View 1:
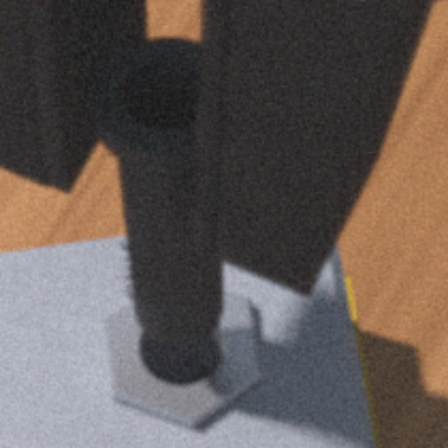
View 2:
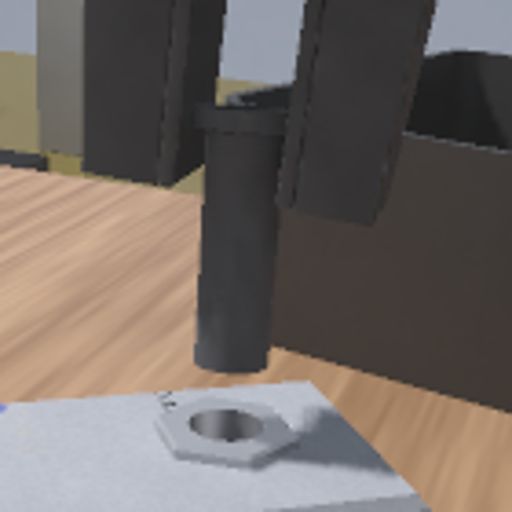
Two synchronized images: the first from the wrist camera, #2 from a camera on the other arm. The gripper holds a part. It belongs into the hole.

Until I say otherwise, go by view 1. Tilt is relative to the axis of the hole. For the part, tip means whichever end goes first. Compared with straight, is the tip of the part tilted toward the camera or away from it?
The tip is tilted 5.7° toward the camera.
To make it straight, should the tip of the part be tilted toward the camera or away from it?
The tip should be tilted 5.7° away from the camera.
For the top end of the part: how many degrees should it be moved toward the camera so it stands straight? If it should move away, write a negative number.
+5.7°
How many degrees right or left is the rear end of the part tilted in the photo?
1.7° right.
